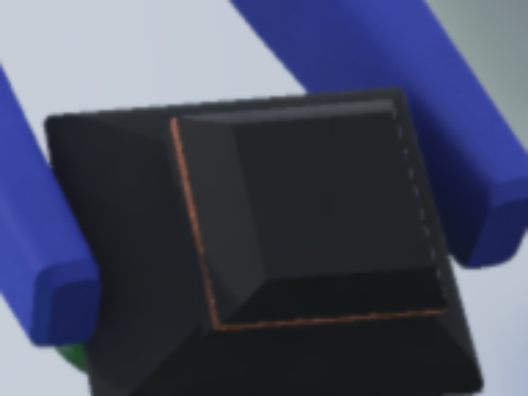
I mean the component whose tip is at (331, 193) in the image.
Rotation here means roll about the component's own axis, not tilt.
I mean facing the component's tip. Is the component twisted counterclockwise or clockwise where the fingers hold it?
clockwise

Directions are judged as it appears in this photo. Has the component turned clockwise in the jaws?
yes

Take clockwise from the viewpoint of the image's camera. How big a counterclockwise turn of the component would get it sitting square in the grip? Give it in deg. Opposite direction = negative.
6

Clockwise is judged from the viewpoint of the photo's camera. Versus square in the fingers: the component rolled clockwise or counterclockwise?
clockwise
